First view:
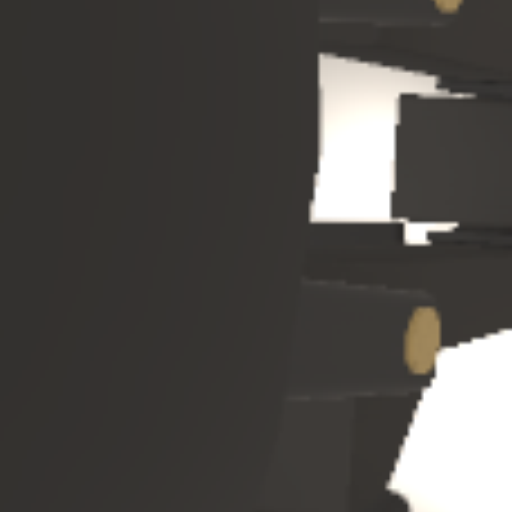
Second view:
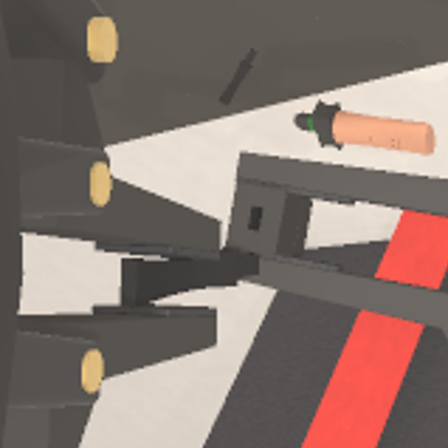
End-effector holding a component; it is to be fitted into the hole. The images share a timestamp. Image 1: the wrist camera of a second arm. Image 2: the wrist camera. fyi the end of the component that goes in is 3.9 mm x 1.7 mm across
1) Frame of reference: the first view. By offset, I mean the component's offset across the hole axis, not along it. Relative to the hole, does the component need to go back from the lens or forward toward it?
Back from the lens, 1 mm.
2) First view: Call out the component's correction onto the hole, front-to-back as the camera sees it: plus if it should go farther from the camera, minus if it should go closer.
+1 mm
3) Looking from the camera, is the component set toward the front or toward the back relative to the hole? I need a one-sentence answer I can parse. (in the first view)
It is set toward the front.
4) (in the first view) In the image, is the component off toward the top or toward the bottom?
Bottom
